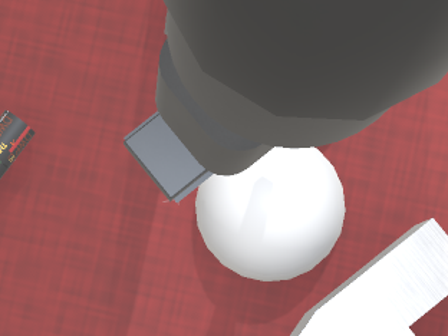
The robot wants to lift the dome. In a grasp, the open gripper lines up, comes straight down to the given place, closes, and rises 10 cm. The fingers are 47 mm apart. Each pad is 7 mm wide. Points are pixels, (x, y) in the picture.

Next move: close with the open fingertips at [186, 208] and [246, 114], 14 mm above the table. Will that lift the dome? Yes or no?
No
